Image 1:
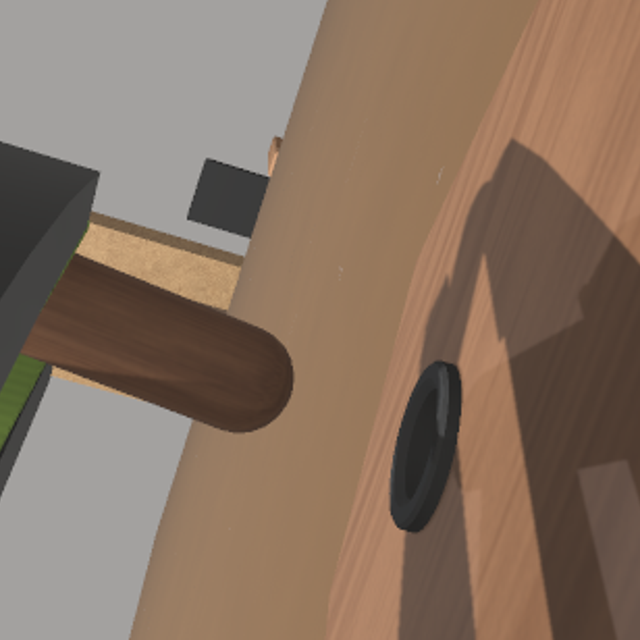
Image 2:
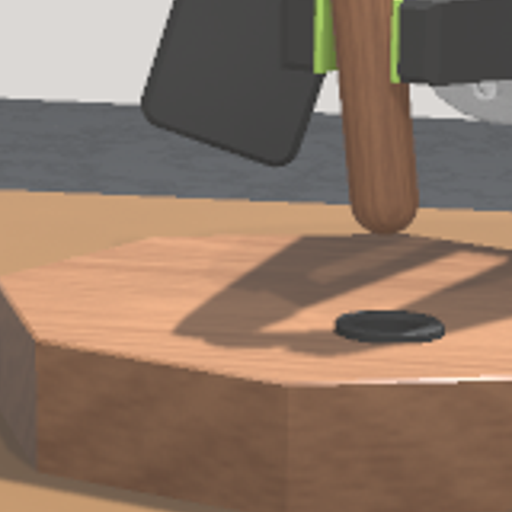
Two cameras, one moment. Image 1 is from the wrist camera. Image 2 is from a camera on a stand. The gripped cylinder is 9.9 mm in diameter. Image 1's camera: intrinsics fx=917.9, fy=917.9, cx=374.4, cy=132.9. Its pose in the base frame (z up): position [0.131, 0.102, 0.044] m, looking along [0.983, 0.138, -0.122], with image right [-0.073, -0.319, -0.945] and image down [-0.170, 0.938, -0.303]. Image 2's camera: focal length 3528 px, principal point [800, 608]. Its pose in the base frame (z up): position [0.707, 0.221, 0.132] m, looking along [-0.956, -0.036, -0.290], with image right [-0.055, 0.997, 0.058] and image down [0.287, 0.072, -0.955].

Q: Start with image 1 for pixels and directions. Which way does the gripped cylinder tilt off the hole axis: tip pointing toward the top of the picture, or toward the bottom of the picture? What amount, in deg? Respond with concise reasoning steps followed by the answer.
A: Tip at [288, 396]
20 mm back along its center line: [88, 318]
If it were straight, that would be at [81, 338]
The difference has a component of 21.5 px toward the top of the picture
At about 11.36 px/mm, that's 21.5 / 11.36 = 1.9 mm
Its tail end leans asin(1.9 / 20) = 5° that way, so its tip points toward the bottom of the picture
Answer: Down, 5°
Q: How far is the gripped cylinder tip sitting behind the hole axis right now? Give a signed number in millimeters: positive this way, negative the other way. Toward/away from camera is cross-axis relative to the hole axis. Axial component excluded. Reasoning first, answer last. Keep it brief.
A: Image 1: tip at [288, 396], hole at [415, 441]
Image 2: tip at [387, 234], hole at [389, 321]
Let g be the gap along the axis, d the offset away from image 1's camera, and s the offset downward in image 1
s ≈ -0.8 mm
In image 1 it looks 12.6 mm out along the axis: 0.97 g + 0.25 d = 12.6
In image 2 it looks 12.3 mm out along the axis: 0.98 g - 0.21 d + 0.06 s = 12.3
Solving: g = 12.8 mm, d = 0.8 mm
Answer: 0.8
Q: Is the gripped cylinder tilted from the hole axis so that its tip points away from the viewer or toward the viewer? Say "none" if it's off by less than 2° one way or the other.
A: Away
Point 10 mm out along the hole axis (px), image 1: [315, 413]
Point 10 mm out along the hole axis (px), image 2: [390, 252]
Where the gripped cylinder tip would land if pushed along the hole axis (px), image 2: [385, 322]
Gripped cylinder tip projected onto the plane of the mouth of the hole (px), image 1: [414, 432]
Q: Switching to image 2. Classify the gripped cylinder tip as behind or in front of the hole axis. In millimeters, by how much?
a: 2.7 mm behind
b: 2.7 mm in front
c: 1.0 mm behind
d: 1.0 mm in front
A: d
